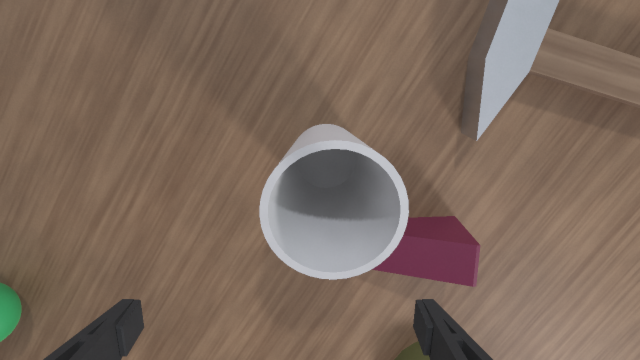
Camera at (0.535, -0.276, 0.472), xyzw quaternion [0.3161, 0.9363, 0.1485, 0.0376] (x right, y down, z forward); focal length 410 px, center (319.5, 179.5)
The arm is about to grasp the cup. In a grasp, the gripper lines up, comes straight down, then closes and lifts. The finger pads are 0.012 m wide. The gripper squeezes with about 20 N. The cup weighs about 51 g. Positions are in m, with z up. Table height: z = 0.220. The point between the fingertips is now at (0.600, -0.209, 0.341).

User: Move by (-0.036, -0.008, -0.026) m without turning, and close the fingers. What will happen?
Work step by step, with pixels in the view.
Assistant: Open fingertips: (218, 213) and (461, 214)
Their height above the table: 0.096 m
Way in: clear.
Between the pads: nothing. They close 0.003 m short of it.
Answer: The fingers miss it, and close on air.
